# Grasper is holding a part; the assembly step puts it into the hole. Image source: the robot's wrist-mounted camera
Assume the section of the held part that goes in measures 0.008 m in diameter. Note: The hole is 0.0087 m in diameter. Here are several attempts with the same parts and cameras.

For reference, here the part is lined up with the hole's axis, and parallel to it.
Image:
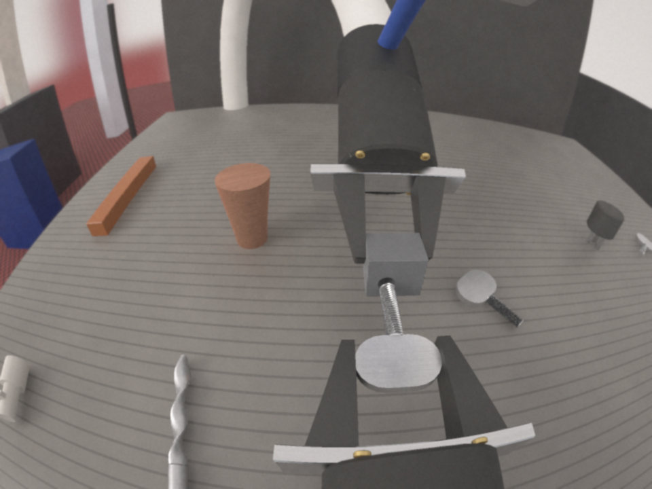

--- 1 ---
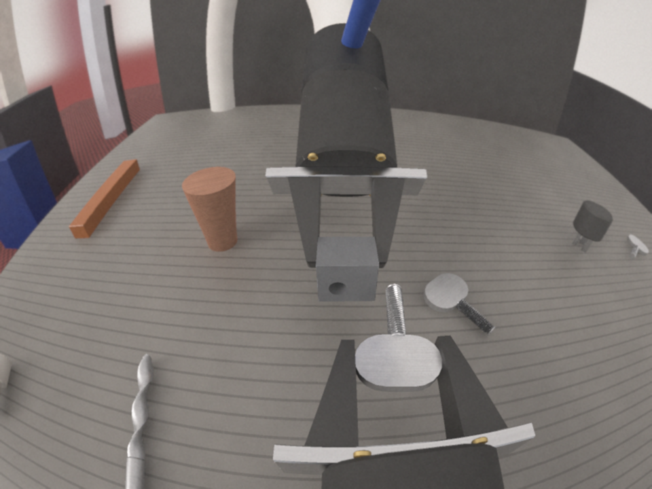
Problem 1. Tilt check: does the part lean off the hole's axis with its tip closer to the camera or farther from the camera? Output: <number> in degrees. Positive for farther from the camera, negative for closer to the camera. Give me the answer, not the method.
2

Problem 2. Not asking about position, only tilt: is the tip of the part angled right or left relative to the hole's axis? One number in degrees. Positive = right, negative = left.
4

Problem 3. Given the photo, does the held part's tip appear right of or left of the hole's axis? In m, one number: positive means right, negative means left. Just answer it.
0.0268

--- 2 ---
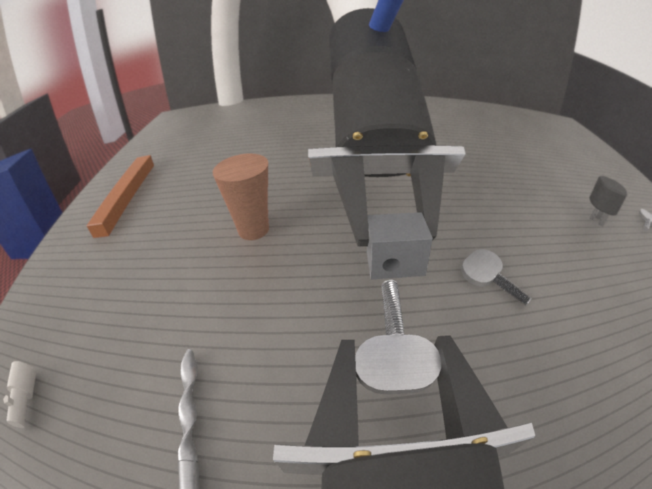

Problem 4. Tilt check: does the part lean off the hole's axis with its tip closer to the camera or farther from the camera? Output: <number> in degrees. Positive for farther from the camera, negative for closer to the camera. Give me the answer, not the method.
-3

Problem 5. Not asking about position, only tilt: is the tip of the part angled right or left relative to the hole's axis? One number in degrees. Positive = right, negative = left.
3

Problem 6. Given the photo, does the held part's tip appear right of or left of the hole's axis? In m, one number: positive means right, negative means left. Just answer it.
-0.0027

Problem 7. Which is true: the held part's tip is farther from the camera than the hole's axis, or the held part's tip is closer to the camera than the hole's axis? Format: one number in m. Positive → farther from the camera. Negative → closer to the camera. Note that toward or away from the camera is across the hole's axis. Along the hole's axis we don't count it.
0.0052

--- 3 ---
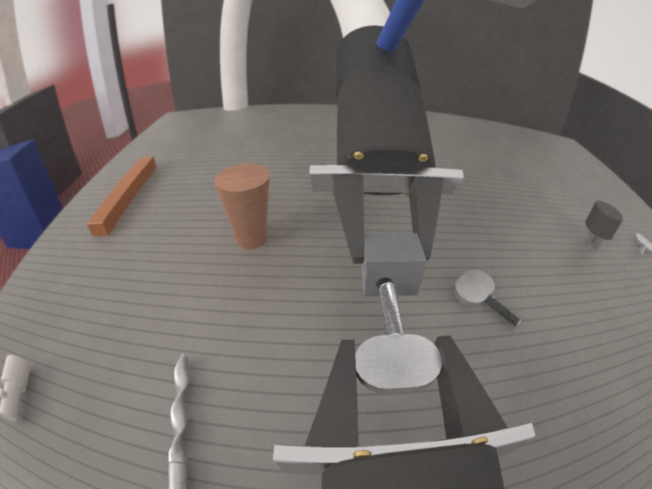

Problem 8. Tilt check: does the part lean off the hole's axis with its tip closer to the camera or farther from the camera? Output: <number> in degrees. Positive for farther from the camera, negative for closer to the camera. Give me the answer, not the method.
-1

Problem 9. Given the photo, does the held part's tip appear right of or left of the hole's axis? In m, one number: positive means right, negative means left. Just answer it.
0.0009

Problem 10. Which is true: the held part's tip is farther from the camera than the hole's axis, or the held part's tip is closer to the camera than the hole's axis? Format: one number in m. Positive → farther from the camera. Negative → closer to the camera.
-0.0015

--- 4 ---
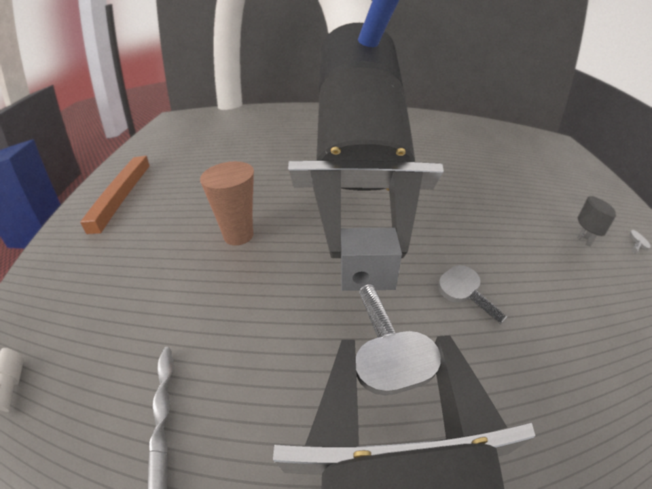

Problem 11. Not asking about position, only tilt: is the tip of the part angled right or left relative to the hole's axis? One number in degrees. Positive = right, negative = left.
-14

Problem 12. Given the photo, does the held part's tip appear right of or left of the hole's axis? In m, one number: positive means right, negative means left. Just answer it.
0.0022

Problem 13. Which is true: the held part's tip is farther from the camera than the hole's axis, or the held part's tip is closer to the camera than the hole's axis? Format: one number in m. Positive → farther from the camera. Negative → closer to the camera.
0.0006

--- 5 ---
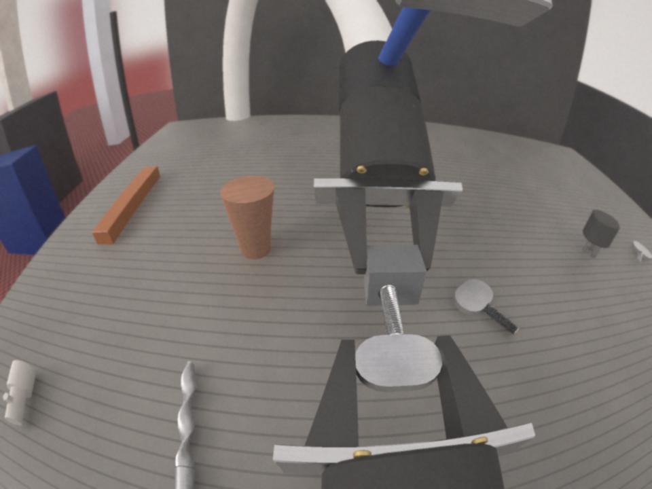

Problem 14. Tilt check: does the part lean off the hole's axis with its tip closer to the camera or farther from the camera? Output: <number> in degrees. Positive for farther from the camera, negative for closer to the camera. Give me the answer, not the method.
1

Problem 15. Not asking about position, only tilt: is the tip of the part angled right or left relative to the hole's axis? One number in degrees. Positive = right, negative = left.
1

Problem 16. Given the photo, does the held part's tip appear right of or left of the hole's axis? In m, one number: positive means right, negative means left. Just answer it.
0.0011

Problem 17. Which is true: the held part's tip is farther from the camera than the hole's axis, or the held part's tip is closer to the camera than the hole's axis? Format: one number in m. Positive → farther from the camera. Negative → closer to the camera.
-0.0072

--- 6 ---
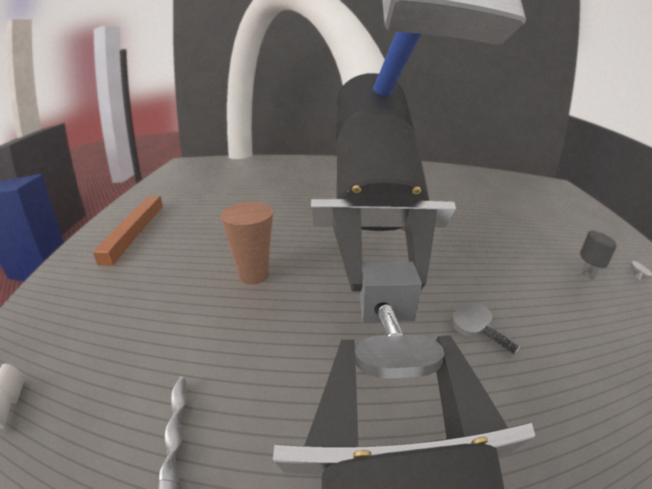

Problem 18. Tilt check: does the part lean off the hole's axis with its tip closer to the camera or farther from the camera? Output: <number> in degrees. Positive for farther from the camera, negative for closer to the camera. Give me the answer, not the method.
15

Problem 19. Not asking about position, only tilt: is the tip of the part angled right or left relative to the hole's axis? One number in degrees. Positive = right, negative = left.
-3

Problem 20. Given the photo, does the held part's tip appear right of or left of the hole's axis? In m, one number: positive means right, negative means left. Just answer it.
0.0015

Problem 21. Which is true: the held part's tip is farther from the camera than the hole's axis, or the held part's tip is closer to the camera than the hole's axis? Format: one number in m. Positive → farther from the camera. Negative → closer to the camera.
0.0010

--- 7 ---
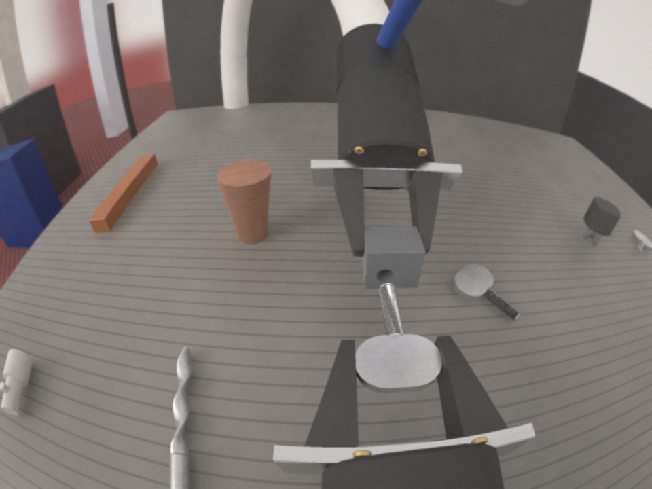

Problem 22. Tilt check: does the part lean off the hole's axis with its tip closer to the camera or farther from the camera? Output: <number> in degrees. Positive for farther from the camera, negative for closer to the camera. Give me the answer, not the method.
0

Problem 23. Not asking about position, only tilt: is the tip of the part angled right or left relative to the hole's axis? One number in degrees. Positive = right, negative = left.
0

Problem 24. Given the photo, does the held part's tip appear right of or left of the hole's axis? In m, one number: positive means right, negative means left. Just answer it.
0.0000

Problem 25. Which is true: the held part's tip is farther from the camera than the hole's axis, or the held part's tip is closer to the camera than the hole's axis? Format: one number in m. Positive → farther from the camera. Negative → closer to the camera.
0.0000
